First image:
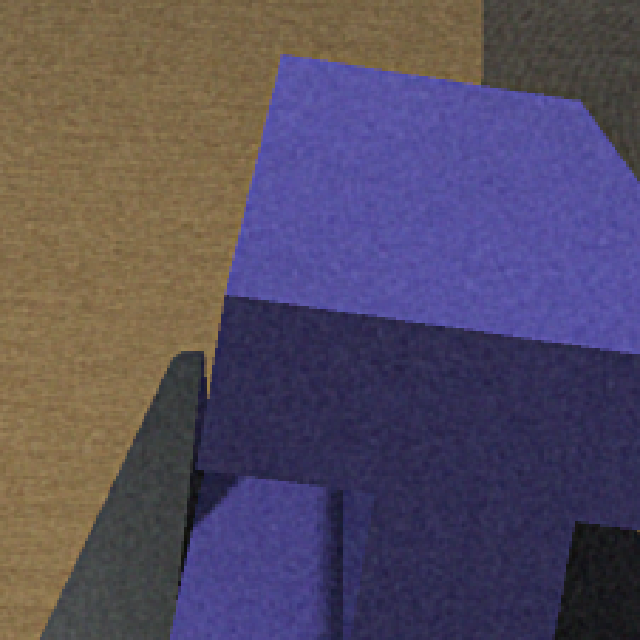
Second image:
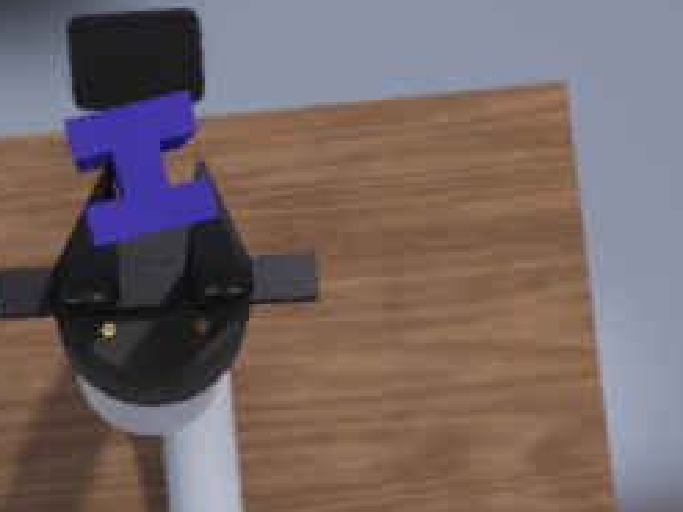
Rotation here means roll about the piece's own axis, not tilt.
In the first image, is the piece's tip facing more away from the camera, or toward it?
Away

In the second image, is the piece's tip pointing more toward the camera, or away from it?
Toward

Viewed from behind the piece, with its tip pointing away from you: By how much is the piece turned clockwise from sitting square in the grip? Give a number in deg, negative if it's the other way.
10
